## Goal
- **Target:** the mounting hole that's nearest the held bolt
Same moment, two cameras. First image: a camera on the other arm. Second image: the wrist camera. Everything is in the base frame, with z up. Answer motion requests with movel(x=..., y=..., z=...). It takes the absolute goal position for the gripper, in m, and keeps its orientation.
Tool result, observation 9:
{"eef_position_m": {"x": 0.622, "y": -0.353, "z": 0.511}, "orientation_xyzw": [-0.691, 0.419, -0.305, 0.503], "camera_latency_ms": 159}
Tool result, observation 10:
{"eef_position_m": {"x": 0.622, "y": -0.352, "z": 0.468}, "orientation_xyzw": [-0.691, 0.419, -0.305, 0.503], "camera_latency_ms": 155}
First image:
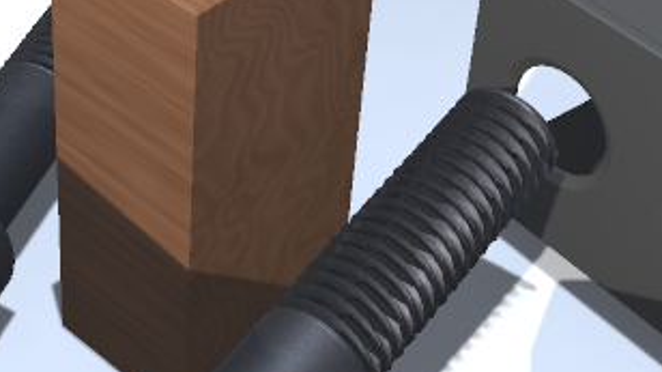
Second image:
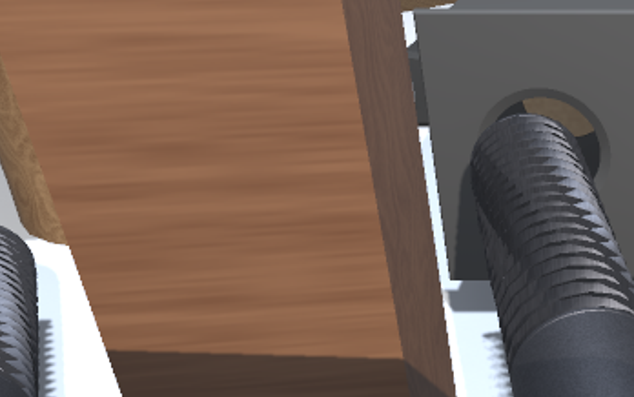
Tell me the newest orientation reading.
[-0.691, 0.419, -0.305, 0.503]
